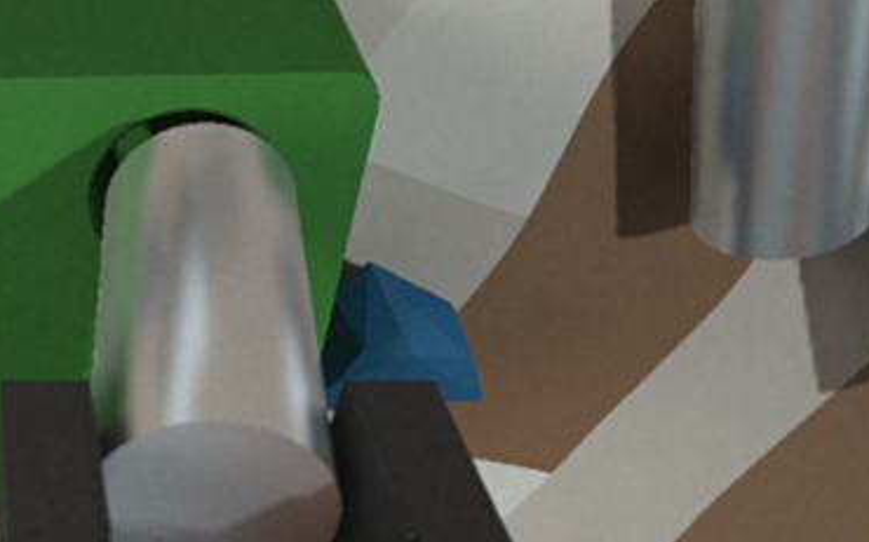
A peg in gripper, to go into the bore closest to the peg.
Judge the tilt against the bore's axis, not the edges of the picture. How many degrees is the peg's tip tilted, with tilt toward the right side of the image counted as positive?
5°
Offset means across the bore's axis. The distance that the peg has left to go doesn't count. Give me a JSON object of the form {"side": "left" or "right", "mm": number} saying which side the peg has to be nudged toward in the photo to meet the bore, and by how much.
{"side": "left", "mm": 2.1}
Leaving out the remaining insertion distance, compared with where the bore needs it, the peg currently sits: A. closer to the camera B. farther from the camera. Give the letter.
A
